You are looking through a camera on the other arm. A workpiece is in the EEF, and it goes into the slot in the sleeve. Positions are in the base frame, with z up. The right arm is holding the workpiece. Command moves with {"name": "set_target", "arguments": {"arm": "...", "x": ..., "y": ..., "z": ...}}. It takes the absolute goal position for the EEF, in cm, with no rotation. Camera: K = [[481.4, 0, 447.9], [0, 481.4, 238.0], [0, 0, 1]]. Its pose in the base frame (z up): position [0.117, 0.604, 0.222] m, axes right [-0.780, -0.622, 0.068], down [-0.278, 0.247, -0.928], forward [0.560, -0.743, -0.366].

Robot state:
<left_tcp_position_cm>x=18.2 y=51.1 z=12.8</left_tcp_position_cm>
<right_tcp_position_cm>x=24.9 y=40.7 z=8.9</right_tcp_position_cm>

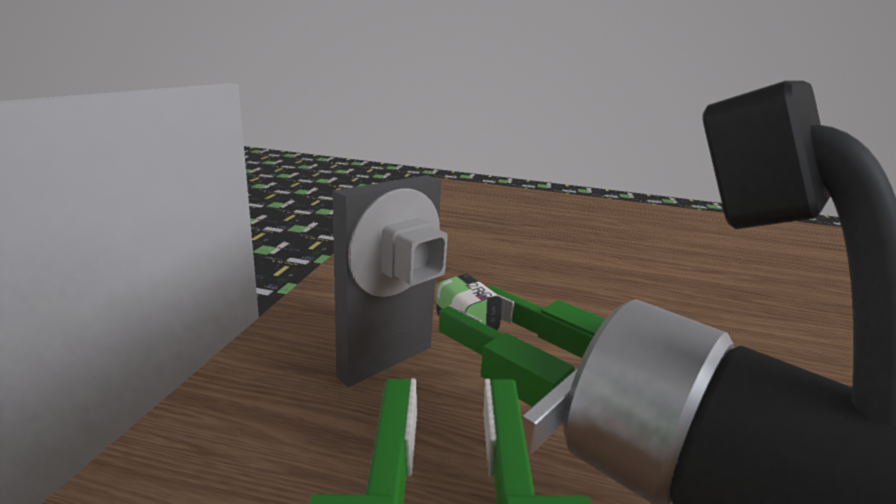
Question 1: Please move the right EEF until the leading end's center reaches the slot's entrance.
{"name": "set_target", "arguments": {"arm": "right", "x": 27.2, "y": 40.3, "z": 10.3}}
